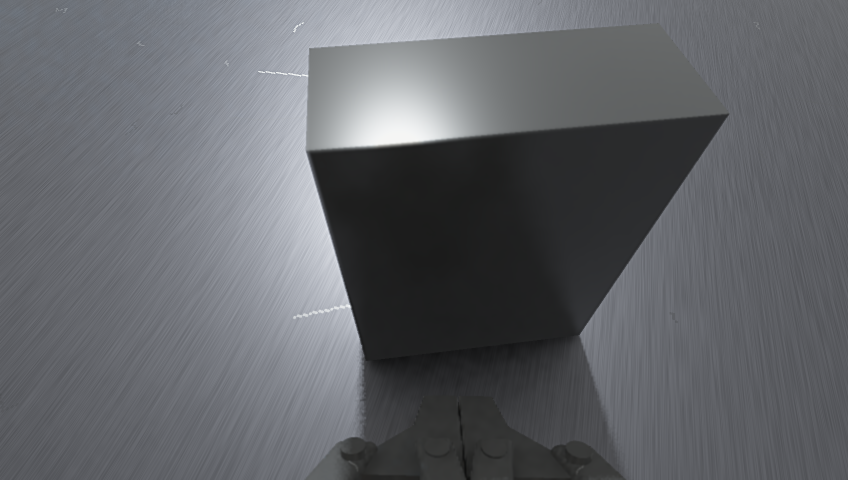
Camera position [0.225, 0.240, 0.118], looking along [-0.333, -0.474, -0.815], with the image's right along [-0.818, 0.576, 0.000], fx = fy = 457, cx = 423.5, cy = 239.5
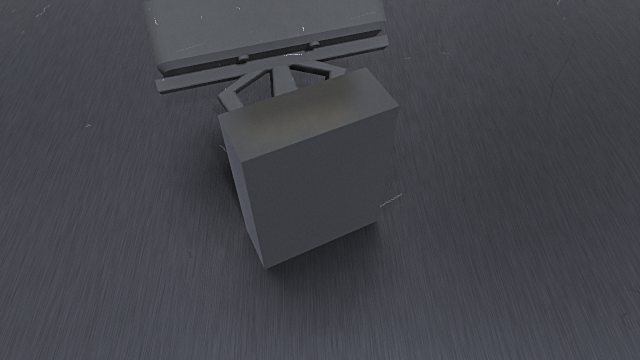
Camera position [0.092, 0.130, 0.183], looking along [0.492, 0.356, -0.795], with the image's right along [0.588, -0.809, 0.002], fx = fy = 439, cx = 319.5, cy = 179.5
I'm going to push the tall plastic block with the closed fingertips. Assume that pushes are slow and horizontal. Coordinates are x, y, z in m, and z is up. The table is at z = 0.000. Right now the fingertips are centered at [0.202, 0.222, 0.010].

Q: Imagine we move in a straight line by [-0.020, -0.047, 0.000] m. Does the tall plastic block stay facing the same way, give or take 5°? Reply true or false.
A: false

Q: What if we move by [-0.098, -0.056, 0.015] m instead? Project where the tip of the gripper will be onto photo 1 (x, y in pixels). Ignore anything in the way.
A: [592, 79]
